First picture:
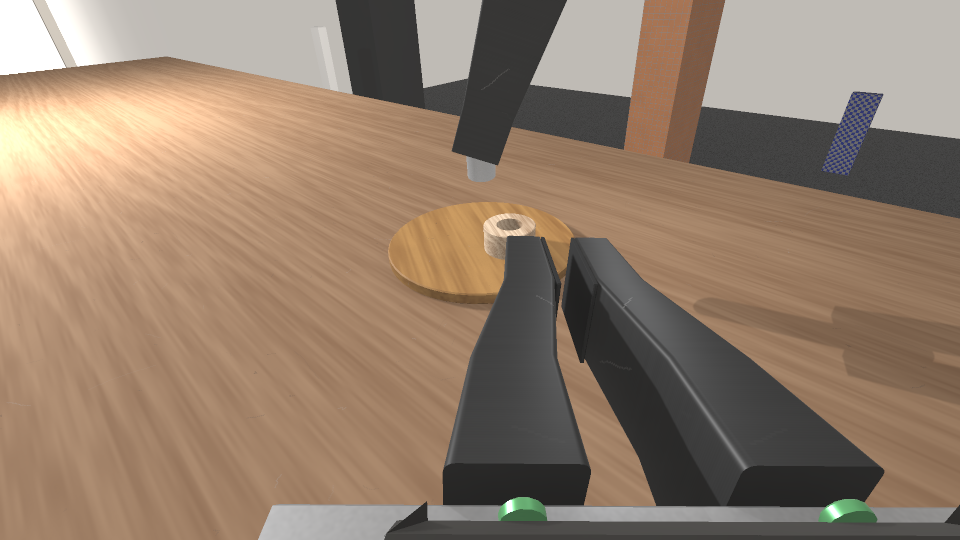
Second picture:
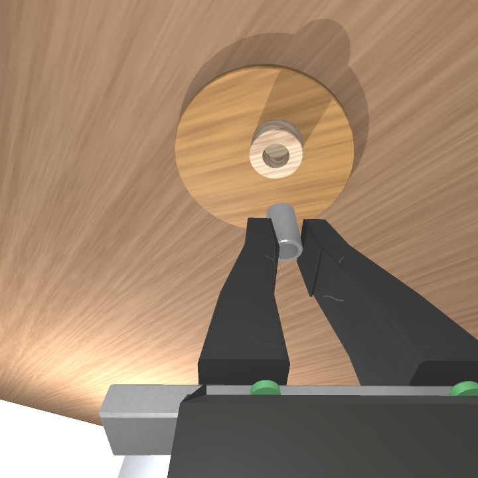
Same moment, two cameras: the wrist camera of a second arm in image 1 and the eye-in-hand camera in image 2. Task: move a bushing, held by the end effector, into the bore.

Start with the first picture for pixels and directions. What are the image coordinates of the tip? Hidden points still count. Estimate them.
(481, 175)
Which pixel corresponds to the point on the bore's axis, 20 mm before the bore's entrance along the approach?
(509, 188)
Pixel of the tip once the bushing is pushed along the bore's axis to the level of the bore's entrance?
(483, 228)
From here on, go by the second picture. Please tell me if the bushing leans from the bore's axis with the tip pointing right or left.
left
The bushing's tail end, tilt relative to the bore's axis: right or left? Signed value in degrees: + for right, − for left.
8
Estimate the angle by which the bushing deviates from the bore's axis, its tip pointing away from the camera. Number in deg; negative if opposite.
0
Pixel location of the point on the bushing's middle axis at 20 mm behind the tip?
(285, 244)
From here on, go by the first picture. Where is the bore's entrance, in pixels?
(509, 224)
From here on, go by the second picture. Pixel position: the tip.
(280, 213)
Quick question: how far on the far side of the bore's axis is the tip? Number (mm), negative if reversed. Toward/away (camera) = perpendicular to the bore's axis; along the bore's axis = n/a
13.6
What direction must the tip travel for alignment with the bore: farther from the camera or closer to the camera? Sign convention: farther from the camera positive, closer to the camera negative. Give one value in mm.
-13.6
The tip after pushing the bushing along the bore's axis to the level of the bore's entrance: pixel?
(281, 179)
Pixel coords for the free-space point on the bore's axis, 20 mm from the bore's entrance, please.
(274, 178)
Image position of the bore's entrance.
(275, 156)
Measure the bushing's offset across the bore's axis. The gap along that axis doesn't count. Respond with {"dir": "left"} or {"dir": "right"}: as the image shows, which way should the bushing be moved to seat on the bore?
{"dir": "left"}
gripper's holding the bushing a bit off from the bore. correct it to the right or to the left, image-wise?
to the left
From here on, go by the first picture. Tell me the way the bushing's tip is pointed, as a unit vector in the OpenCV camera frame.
[0.05, 0.76, 0.65]
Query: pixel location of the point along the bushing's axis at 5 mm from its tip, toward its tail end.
(481, 165)
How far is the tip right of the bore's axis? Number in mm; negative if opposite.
-13.5
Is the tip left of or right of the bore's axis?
left
